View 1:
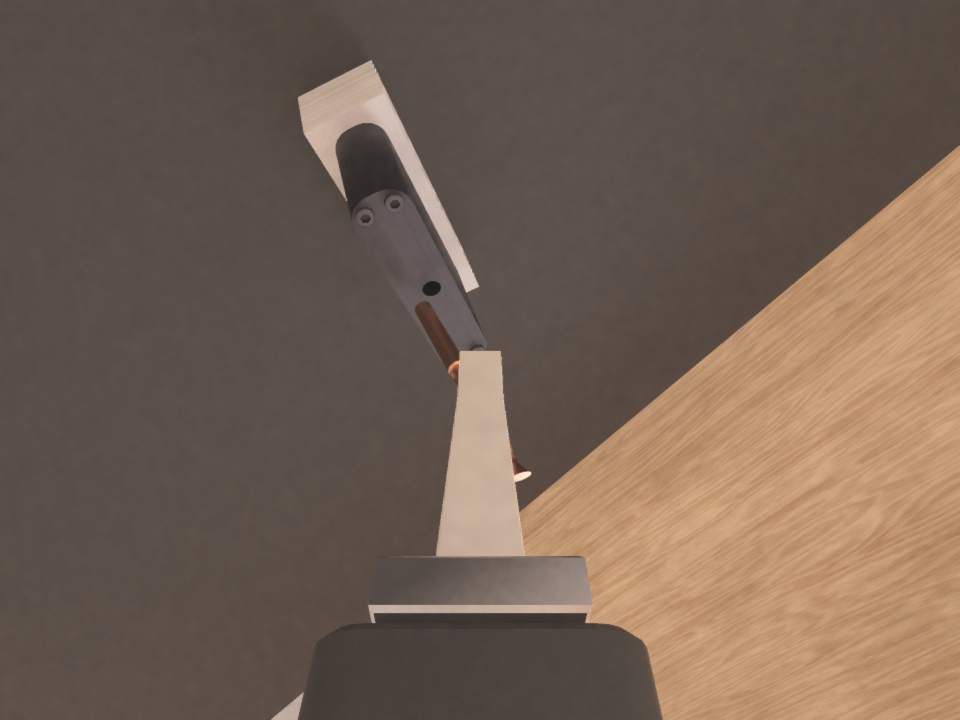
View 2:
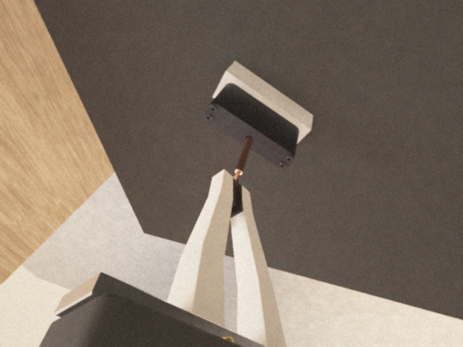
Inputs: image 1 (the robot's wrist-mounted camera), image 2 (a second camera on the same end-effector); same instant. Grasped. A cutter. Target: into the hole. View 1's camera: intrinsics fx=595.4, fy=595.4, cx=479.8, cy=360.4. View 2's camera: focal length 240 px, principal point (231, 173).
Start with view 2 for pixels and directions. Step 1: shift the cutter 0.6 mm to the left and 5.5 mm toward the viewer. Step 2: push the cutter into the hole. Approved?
Not yet. That move goes the wrong way. Tilt the cutter's rear end 4° to the left and 9° toward the viewer, pivoting on its leading end. Move the cutter 0.6 mm to the left and 5.5 mm away from the viewer. Then guide it straight in.
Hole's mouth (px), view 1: (431, 288)
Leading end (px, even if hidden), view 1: (422, 307)
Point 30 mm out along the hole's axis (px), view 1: (451, 344)
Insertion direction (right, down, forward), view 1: [-0.27, -0.70, 0.66]
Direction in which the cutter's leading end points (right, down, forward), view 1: [-0.37, -0.58, 0.73]
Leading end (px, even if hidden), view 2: (250, 139)
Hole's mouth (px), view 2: (249, 139)
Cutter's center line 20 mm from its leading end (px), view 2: (244, 155)
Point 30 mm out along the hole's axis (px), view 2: (240, 159)
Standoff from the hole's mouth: 7.0 mm
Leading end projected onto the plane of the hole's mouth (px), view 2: (251, 134)
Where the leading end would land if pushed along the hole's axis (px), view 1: (418, 295)

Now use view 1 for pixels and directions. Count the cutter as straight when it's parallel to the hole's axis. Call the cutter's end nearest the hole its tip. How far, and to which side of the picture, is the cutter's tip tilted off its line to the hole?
7° to the left
